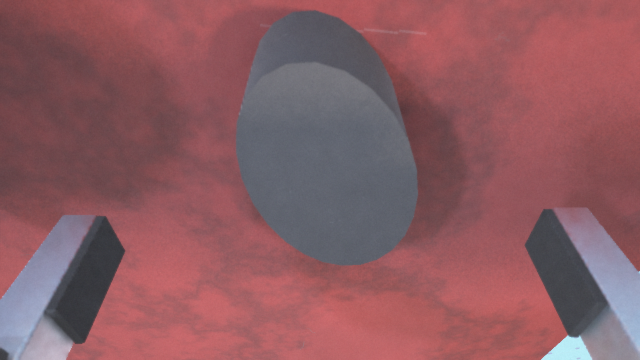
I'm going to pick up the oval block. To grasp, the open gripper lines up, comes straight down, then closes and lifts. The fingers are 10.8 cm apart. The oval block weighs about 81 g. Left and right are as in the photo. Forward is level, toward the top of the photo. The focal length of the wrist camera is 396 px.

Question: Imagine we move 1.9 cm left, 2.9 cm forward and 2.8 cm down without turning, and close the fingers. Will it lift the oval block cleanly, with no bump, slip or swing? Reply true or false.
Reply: false

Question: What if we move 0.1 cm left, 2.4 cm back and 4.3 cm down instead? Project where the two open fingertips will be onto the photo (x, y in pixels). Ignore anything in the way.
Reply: (177, 186) and (460, 181)
